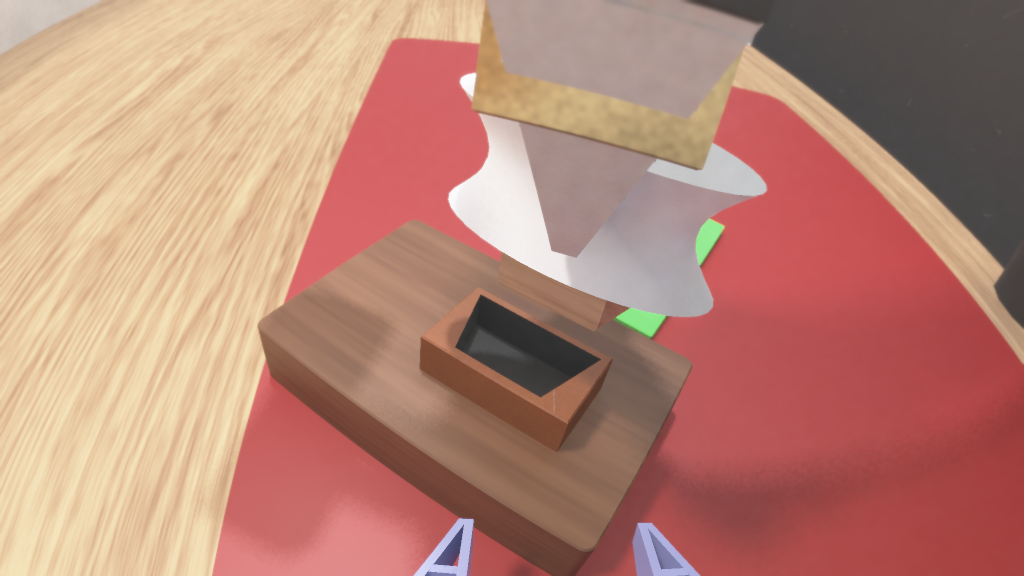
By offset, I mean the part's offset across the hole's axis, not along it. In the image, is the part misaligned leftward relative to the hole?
No
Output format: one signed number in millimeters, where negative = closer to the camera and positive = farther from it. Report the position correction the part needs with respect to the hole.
2.4
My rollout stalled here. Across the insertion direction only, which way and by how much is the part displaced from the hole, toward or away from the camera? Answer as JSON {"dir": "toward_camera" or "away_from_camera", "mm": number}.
{"dir": "toward_camera", "mm": 2.4}
